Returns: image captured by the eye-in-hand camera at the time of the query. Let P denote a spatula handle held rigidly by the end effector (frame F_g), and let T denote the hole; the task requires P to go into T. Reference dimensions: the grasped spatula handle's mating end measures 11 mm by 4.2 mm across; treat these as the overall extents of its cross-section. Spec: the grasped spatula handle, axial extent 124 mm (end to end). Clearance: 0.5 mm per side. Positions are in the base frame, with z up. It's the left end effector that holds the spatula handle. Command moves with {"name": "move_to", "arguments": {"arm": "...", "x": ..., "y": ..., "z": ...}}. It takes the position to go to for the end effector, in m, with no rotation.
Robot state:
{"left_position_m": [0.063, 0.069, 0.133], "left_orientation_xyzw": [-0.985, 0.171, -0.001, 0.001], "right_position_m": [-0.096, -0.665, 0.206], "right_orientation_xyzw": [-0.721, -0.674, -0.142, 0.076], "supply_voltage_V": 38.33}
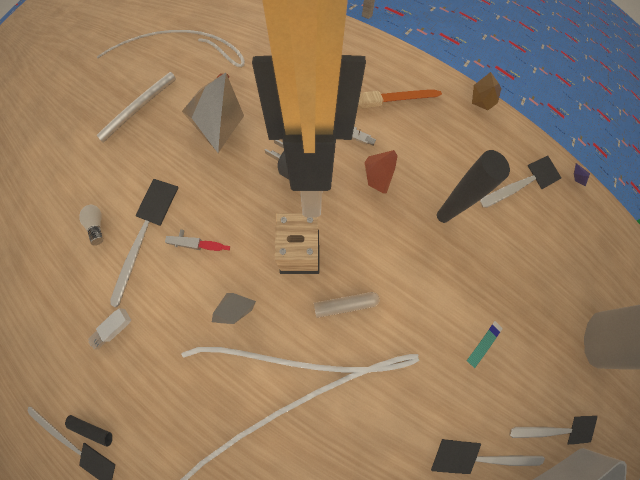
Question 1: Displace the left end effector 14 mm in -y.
{"name": "move_to", "arguments": {"arm": "left", "x": 0.063, "y": 0.055, "z": 0.133}}
